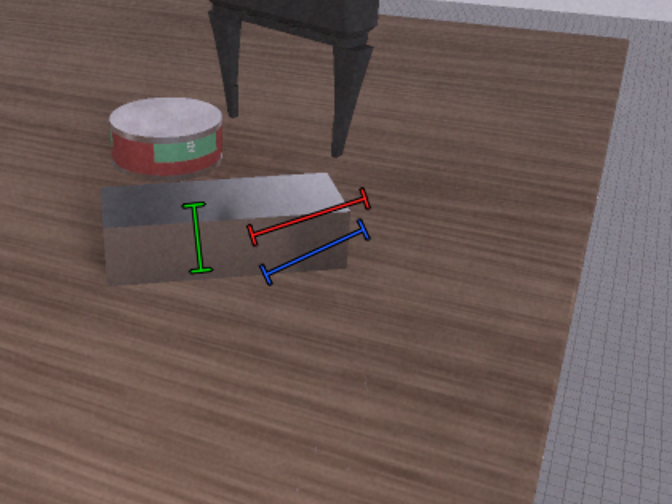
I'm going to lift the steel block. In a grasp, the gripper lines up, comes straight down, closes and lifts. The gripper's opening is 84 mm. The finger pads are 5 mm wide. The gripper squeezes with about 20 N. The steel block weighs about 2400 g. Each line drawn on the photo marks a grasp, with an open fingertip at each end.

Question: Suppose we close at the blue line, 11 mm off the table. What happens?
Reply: It slips out of the fingers as they lift.
